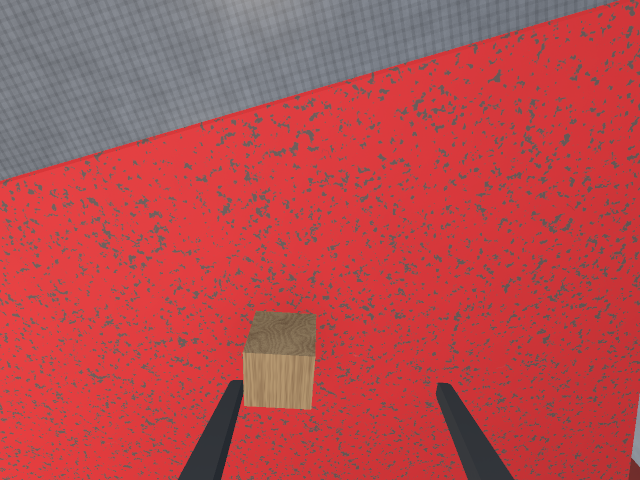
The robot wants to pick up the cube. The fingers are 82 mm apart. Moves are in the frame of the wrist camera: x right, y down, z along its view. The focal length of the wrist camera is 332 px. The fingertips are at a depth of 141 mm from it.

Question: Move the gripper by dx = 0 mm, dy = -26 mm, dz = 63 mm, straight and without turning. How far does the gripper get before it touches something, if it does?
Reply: All the way
